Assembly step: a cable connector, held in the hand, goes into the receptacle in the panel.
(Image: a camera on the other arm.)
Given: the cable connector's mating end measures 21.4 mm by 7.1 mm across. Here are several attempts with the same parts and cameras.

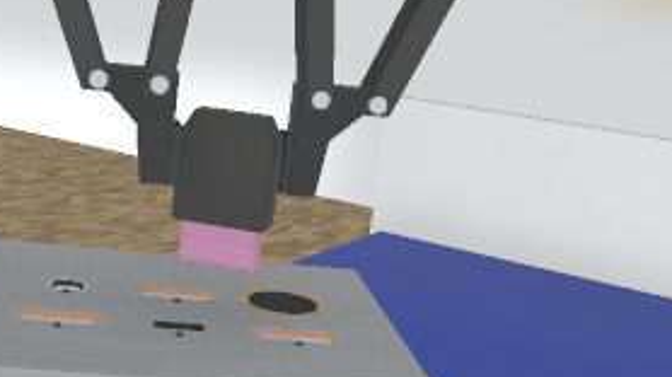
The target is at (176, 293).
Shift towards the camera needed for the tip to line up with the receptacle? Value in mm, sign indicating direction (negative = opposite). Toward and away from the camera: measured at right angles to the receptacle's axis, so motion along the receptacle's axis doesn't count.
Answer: -2.0
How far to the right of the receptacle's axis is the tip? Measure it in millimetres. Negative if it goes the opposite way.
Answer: +10.2
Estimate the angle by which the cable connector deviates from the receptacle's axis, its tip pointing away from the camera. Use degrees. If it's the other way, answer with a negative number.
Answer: -1

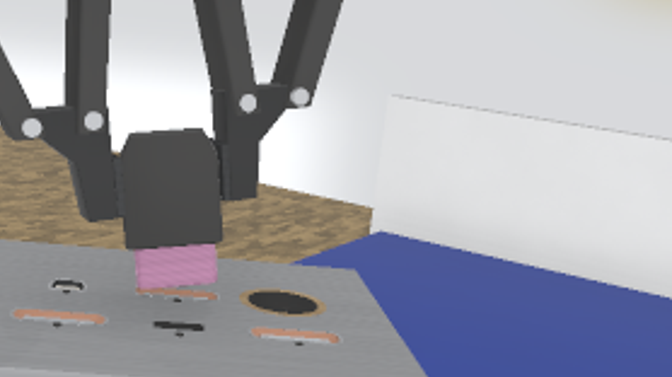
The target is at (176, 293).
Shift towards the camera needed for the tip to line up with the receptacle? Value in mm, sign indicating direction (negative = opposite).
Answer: -1.9
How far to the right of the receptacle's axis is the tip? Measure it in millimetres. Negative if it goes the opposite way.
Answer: 0.0
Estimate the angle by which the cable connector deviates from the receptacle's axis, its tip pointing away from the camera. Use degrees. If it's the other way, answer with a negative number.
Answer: 0

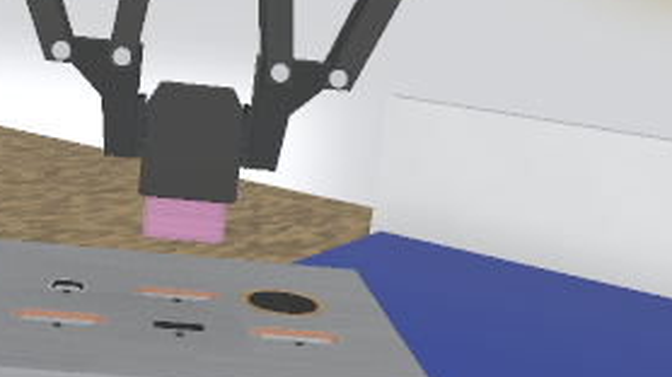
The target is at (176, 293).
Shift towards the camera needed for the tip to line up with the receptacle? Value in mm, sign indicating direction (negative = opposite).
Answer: 0.0
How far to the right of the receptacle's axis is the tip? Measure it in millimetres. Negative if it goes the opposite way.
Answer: 0.0
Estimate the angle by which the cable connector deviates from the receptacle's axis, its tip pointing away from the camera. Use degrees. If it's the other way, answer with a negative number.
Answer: 0

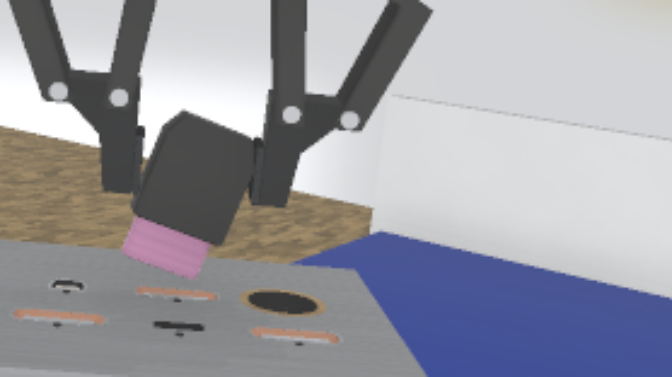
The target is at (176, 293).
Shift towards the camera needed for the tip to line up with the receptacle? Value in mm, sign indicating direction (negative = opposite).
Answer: -0.4
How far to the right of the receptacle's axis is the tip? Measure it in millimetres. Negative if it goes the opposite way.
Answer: -5.5
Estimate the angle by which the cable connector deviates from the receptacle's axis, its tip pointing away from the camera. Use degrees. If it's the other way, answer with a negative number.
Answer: -2

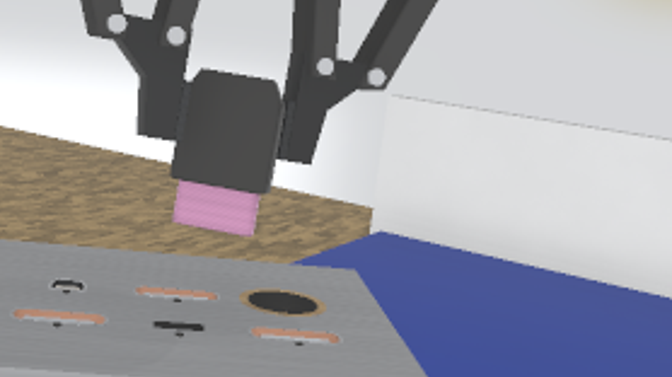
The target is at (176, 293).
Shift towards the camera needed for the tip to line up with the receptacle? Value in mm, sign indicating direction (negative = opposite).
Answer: -4.1
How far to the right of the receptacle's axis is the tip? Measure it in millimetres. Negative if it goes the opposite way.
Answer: +7.6
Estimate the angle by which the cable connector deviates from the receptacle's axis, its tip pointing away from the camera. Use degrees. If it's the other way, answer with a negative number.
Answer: -8
